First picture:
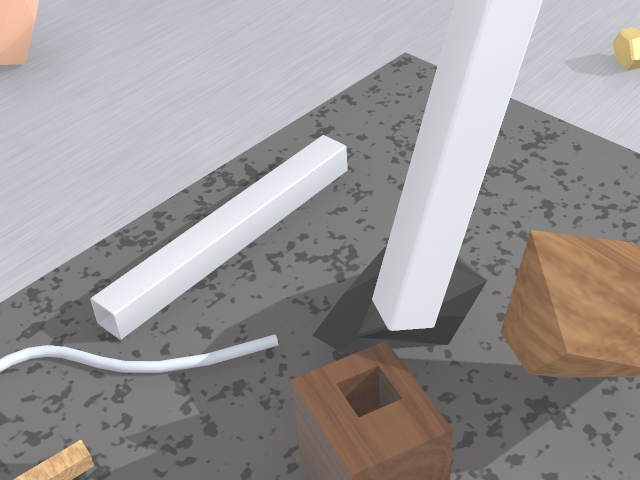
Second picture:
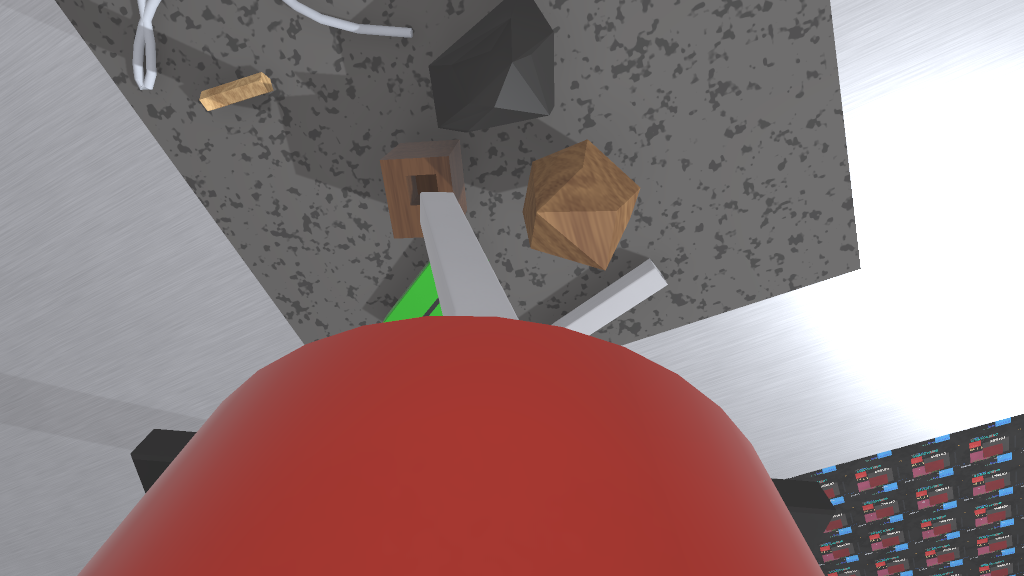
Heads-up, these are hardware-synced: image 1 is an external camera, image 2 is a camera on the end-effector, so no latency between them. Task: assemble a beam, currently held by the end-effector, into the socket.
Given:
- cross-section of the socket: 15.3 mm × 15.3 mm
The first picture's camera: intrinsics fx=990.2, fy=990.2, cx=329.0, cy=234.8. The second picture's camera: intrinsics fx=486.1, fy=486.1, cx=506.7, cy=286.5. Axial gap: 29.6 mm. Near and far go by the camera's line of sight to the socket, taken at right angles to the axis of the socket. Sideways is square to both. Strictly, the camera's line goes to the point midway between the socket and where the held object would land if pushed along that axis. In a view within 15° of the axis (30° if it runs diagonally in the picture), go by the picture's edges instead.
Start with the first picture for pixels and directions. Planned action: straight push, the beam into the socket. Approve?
Not yet. Tilt the beam's rear end 14 degrees to the left and 7 degrees nearer to the camera, pivoting on its tip. Turn it 8 degrees anticlockwise, as seen from its rear end. Shift the beam 10.9 mm to the left and 5.0 mm nearer to the camera. Then guide it straight in.
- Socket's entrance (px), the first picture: (368, 391)
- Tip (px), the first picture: (402, 312)
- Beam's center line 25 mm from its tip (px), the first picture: (423, 244)
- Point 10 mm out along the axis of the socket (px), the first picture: (367, 369)
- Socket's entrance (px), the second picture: (422, 190)
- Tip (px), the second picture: (437, 208)
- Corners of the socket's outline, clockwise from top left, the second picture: (405, 175), (436, 174), (439, 204), (410, 205)
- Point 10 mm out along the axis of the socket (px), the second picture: (419, 195)
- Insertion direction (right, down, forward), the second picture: [0.03, -0.46, 0.89]
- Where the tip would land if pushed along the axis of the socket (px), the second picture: (446, 190)
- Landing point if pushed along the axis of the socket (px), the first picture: (403, 378)
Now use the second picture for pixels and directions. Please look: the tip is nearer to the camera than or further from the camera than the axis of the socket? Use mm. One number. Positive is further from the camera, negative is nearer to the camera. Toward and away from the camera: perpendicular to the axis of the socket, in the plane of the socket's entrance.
-6.6
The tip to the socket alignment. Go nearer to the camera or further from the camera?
Further
